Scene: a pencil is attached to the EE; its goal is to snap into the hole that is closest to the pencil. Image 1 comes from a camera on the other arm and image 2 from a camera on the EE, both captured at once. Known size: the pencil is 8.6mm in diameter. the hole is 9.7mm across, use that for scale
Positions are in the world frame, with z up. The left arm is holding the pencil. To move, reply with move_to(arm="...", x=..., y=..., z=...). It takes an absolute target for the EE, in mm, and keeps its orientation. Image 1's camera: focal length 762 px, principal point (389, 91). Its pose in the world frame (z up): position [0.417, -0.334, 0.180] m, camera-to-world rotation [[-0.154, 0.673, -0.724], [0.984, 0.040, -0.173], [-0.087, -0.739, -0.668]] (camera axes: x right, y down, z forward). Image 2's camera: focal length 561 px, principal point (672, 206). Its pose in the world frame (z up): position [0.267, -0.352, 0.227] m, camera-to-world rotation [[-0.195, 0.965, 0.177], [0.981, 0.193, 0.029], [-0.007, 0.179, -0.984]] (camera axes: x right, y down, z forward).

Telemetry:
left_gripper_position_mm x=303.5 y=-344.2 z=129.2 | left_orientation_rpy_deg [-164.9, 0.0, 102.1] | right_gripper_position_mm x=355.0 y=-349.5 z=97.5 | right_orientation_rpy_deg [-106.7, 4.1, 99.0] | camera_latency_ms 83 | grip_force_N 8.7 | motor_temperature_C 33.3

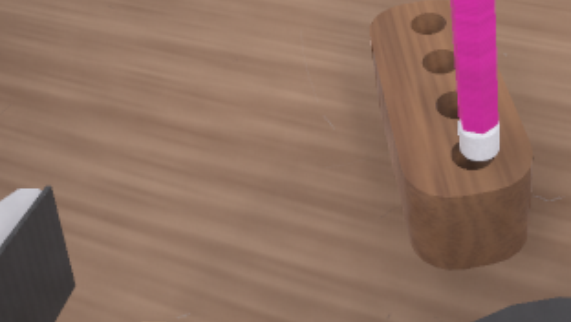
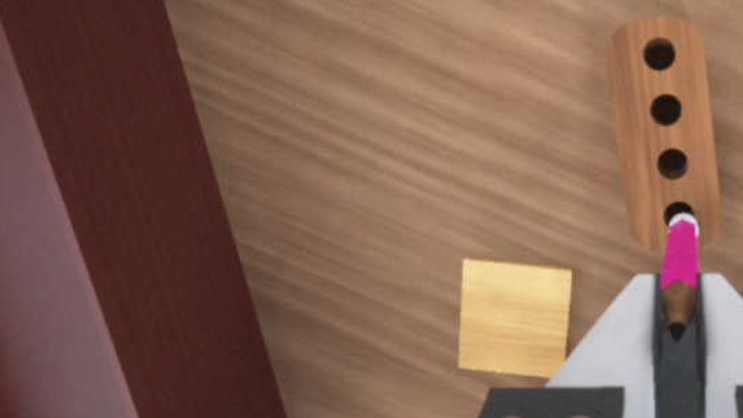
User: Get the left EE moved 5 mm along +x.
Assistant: move_to(arm="left", x=308.5, y=-344.2, z=129.2)

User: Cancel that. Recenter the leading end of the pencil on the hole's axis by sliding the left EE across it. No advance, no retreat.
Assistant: move_to(arm="left", x=301.4, y=-346.0, z=129.2)
